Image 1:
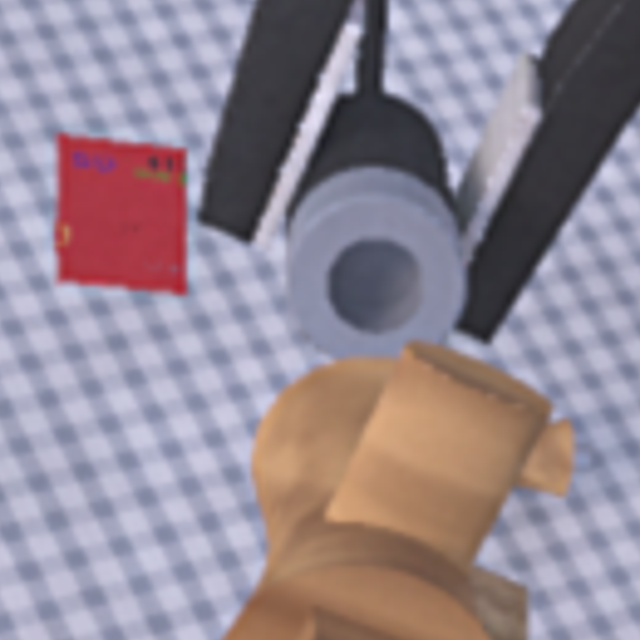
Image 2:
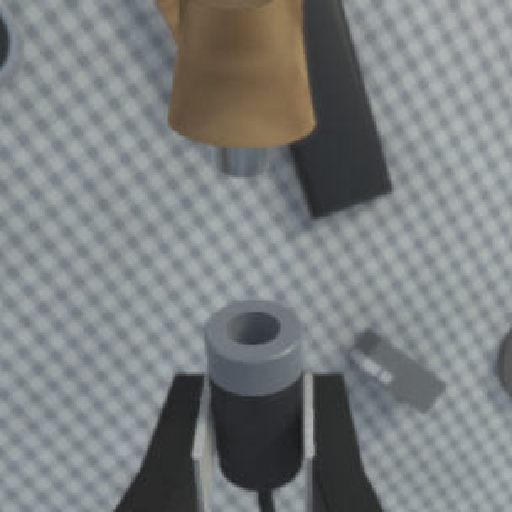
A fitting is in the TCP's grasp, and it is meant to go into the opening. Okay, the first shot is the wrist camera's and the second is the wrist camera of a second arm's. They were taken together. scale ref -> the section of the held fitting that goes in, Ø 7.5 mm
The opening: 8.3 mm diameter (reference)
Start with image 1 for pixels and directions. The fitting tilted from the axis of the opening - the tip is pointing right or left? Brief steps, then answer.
Tip at (379, 434)
20 mm back along its center line: (369, 568)
If it were straight, that would be at (388, 557)
The difference has a component of 19.9 px left
At about 14.66 px/mm, that's 19.9 / 14.66 = 1.4 mm
Its tail end leans asin(1.4 / 20) = 4° that way, so its tip points right
Answer: Right
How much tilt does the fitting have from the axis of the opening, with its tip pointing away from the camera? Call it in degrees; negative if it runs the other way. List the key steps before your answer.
Tip at (379, 434)
20 mm back along its center line: (369, 568)
If it were straight, that would be at (388, 557)
The difference has a component of 10.6 px away from the camera
At about 13.21 px/mm, that's 10.6 / 13.21 = 0.8 mm
Its tail end leans asin(0.8 / 20) = 2° that way, so its tip points towards the camera
Answer: -2
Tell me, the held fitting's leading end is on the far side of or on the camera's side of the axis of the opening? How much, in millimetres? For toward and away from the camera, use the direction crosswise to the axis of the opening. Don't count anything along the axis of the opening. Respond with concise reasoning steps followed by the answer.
Image 1: tip at (379, 434), opening at (375, 286)
Image 2: tip at (242, 165), opening at (253, 327)
Let g be the gap along the axis, d the offset away from image 1's camera, and s the offset to the right in image 1
s ≈ -0.5 mm
In image 1 it looks 10.7 mm out along the axis: 0.35 g + 0.94 d = 10.7
In image 2 it looks 21.1 mm out along the axis: 0.78 g + 0.57 d - 0.24 s = 21.1
Solving: g = 25.5 mm, d = 1.9 mm
Answer: Far side, 1.9 mm
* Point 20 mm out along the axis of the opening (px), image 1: (382, 381)
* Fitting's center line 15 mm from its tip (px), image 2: (240, 43)
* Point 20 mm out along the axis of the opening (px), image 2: (246, 210)
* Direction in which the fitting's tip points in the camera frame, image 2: [-0.05, 0.76, 0.65]
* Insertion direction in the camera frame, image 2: [-0.01, 0.72, 0.70]
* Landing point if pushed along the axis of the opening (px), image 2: (251, 319)
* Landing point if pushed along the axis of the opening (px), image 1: (371, 309)
